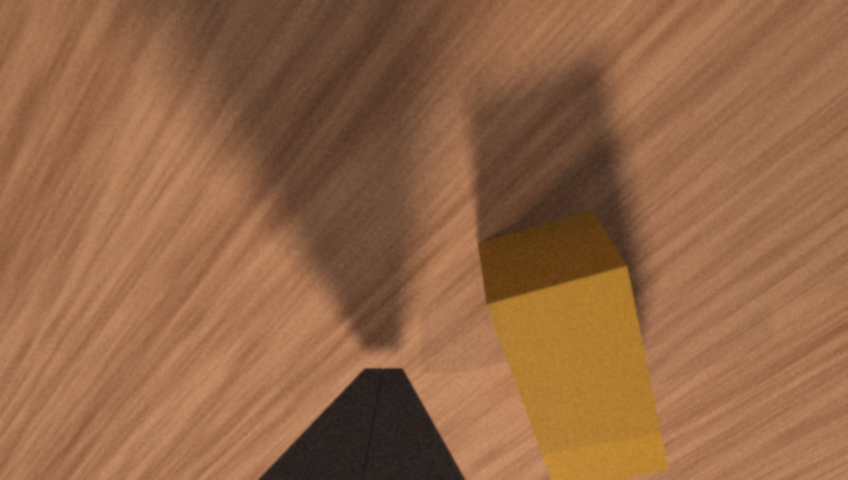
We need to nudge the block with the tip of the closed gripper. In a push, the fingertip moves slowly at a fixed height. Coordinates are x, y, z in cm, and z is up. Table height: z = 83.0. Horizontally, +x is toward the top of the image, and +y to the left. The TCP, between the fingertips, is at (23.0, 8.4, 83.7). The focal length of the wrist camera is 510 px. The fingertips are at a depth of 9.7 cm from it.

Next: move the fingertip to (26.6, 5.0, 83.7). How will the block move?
It slides, and turns clockwise by about 50° (seen from above).
